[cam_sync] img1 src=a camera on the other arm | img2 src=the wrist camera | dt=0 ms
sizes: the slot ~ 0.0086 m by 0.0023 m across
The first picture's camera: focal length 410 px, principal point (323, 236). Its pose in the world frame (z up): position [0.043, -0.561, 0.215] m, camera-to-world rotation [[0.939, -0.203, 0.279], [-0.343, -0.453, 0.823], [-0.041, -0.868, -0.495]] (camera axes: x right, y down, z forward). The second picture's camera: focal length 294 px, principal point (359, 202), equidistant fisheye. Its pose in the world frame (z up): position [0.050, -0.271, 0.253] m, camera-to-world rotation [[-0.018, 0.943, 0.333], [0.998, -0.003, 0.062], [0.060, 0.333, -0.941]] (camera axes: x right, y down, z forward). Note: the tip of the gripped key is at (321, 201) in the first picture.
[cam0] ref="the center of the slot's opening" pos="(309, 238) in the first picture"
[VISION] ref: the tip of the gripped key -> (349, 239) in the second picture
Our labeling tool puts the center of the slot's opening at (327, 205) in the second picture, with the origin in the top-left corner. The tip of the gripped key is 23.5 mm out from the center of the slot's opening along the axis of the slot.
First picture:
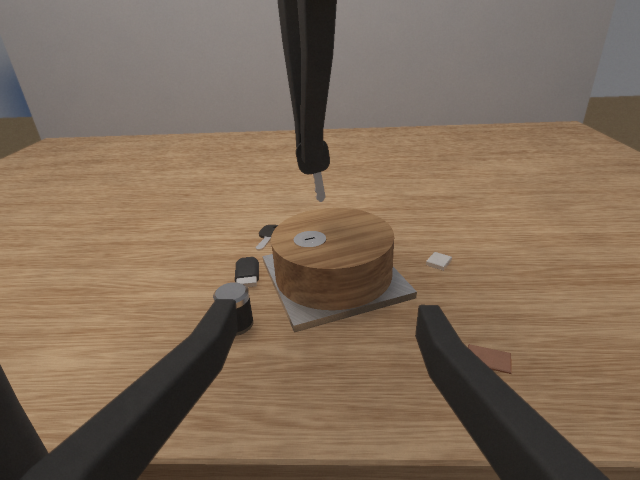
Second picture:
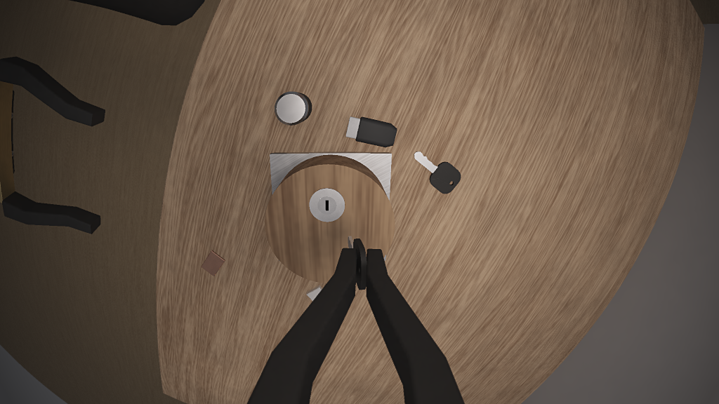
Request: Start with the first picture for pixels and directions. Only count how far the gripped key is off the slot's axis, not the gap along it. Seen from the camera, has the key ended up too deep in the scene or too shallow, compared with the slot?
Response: Too deep

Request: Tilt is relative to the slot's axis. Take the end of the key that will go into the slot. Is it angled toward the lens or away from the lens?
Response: Toward the lens

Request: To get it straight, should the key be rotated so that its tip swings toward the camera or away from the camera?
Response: Away from the camera

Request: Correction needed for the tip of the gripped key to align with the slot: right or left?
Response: left

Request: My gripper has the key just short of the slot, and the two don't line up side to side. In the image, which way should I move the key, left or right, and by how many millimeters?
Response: Left, 11 mm

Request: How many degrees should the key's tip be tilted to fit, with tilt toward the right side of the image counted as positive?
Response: -7°

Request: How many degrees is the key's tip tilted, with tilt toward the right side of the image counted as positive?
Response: 7°
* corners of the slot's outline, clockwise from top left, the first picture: (304, 239), (314, 237), (315, 238), (305, 240)
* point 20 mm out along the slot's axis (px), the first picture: (308, 217)
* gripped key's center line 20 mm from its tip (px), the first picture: (317, 178)
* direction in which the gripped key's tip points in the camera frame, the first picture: [0.17, 0.90, 0.41]
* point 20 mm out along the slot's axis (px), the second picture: (325, 215)
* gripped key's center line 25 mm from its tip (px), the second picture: (355, 254)
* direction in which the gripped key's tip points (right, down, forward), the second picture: [-0.18, -0.24, 0.95]
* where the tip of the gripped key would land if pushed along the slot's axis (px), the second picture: (348, 225)
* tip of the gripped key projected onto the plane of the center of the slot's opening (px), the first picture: (322, 226)

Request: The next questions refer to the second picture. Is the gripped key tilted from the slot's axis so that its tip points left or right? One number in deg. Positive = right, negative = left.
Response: -7
